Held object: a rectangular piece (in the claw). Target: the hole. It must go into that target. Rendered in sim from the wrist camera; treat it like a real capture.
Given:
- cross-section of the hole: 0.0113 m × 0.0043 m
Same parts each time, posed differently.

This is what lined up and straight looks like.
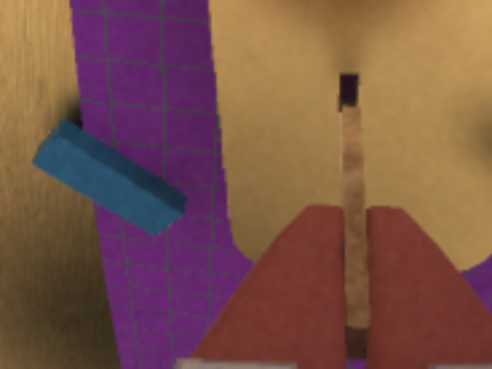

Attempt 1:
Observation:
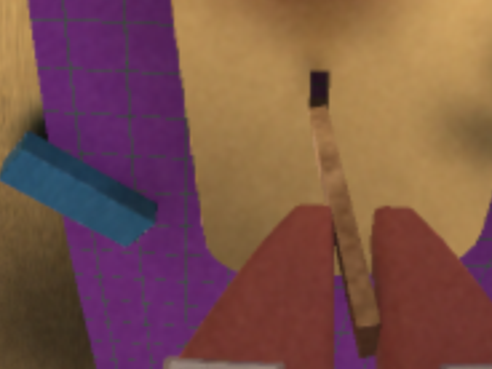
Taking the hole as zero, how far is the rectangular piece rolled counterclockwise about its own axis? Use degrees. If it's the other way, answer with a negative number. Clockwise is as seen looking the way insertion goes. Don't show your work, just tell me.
6.1
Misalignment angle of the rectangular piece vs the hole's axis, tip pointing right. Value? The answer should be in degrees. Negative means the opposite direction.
-5.5
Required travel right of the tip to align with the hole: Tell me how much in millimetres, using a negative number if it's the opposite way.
1
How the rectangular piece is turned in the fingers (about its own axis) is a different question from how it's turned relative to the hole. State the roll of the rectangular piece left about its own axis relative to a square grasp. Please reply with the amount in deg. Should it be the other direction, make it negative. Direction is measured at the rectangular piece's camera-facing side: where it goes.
6.1
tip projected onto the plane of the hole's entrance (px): (317, 101)
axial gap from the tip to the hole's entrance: 8 mm

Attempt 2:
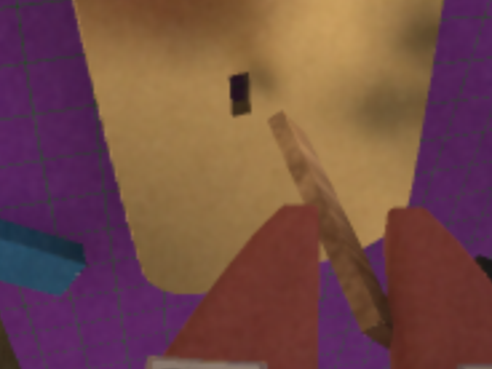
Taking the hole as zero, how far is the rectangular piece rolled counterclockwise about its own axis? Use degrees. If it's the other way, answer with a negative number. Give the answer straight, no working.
31.5
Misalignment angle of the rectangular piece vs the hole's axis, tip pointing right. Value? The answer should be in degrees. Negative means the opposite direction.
0.9
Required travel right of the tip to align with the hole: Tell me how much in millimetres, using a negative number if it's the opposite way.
-6
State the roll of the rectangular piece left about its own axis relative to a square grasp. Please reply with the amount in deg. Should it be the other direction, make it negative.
31.3
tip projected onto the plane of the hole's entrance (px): (275, 103)
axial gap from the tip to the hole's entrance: 8 mm

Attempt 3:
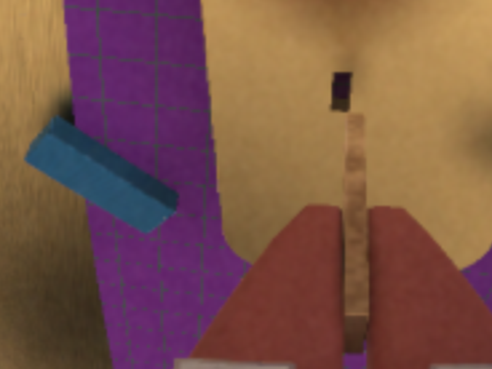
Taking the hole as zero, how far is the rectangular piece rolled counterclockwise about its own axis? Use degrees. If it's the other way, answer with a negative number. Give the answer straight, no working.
0.6
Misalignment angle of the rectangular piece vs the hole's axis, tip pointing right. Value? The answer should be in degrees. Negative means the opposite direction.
1.0
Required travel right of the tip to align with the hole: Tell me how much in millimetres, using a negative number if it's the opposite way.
-2
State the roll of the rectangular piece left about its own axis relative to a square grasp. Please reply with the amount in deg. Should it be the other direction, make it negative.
-0.1
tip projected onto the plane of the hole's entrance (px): (352, 102)
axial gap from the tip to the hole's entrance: 10 mm

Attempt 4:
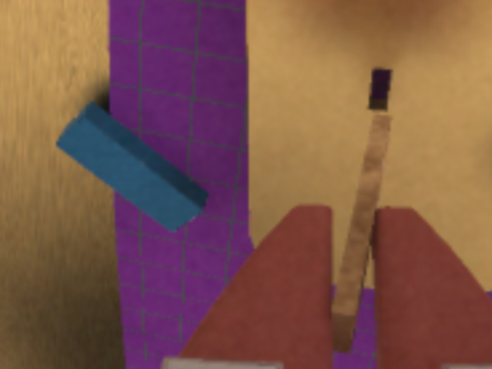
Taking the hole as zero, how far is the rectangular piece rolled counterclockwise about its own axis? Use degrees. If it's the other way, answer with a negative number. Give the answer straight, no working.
1.4
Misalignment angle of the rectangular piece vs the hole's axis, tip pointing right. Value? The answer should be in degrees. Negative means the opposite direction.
5.3
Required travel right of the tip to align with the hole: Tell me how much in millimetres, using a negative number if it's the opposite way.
0
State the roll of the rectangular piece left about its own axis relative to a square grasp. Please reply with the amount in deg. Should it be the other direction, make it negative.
-0.2
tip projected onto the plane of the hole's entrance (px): (381, 107)
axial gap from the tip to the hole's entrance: 10 mm
